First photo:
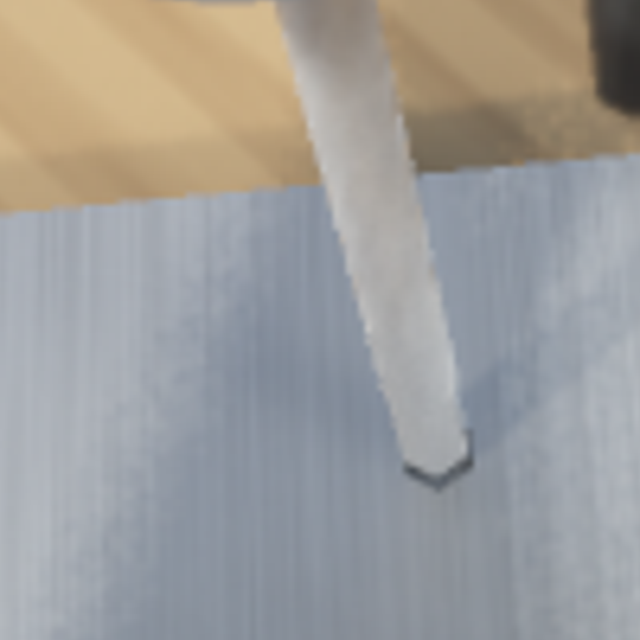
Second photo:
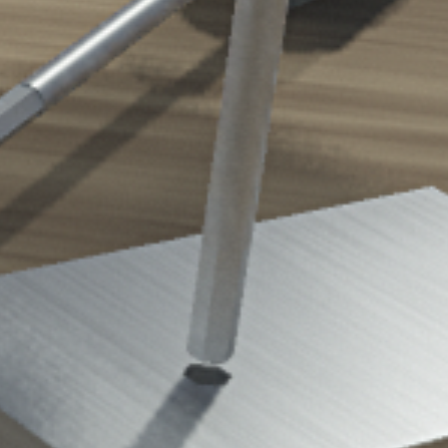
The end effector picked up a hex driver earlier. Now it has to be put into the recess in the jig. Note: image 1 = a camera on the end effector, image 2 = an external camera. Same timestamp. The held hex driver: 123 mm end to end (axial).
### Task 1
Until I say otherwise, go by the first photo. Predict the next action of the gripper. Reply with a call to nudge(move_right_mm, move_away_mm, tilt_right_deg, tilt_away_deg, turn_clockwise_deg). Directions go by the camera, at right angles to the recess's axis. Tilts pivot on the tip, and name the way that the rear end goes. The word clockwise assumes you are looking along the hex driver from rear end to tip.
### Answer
nudge(0.0, 0.1, 0, 0, 0)
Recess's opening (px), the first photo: (437, 452)
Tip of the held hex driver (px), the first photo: (434, 442)
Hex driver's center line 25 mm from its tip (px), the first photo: (391, 266)
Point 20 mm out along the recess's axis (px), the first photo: (404, 318)
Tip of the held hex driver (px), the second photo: (209, 355)
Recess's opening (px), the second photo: (207, 374)
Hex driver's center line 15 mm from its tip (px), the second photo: (235, 183)
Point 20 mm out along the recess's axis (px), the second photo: (241, 145)
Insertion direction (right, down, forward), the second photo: [-0.09, 0.90, 0.43]
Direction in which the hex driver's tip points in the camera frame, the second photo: [-0.09, 0.90, 0.43]
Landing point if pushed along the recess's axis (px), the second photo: (206, 374)
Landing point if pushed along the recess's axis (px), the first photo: (437, 453)
